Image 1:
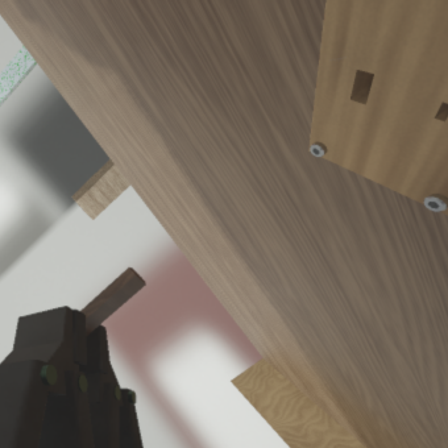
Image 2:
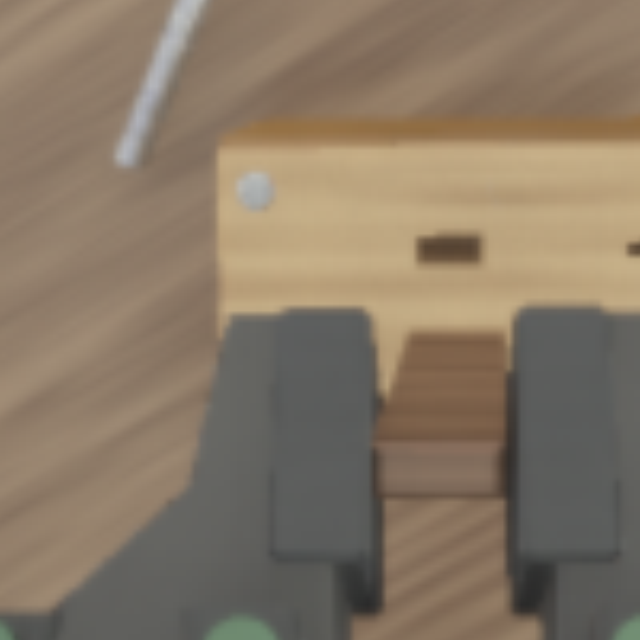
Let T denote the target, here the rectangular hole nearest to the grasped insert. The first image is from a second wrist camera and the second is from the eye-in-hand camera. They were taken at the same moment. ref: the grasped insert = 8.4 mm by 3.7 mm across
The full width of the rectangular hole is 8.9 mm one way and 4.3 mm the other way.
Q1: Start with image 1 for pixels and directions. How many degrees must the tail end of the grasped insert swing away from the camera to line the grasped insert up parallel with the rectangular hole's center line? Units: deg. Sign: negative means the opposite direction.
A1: -2

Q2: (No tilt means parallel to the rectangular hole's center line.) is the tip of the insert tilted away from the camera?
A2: no

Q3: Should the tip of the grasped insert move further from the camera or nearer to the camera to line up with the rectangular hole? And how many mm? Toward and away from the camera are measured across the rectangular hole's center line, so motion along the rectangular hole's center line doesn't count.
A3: further, 0.1 mm
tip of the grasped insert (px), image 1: (139, 274)
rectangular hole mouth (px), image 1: (361, 87)
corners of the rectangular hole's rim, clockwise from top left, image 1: (356, 69), (374, 74), (366, 104), (350, 99)
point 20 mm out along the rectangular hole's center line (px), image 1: (290, 148)
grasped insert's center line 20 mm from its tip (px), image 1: (91, 317)
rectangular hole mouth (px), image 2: (450, 250)
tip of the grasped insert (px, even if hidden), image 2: (456, 348)
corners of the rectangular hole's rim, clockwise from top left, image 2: (416, 235), (483, 234), (483, 266), (417, 267)
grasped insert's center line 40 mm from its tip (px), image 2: (438, 468)
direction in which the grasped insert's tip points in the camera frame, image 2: [0.05, -0.14, 0.99]
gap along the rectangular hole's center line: 71.0 mm
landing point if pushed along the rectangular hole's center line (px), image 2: (451, 249)
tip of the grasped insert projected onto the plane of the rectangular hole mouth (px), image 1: (361, 86)

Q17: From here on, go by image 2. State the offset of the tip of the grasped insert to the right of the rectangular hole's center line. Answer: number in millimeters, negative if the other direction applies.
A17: 0.2
